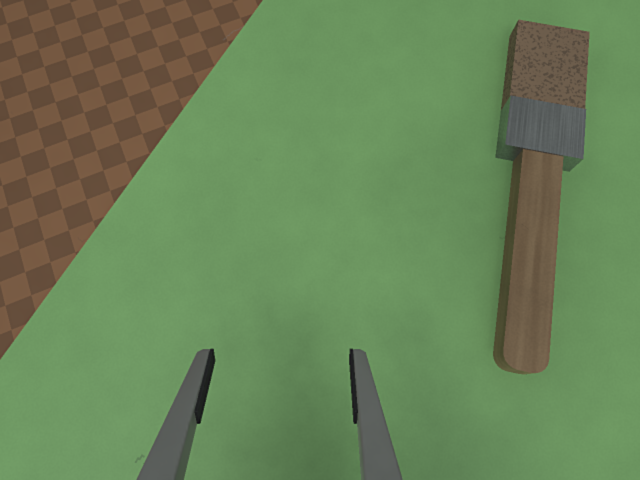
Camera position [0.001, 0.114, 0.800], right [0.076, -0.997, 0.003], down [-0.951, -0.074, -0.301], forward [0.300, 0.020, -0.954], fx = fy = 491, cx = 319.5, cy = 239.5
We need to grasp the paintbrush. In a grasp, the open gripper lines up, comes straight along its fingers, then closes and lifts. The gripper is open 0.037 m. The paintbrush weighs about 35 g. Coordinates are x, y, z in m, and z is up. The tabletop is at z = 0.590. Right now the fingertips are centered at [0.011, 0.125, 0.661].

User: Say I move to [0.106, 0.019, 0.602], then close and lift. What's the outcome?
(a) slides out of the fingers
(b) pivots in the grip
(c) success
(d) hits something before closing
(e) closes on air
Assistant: c

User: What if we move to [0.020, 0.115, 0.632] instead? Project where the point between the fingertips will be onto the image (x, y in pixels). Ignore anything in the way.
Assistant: [321, 334]

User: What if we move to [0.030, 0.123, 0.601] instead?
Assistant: [301, 317]

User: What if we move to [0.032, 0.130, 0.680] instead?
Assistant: [266, 259]

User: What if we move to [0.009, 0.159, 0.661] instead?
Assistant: [157, 350]

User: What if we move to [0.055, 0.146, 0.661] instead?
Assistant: [228, 198]

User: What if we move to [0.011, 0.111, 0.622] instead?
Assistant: [331, 366]

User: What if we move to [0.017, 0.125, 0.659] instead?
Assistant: [284, 333]
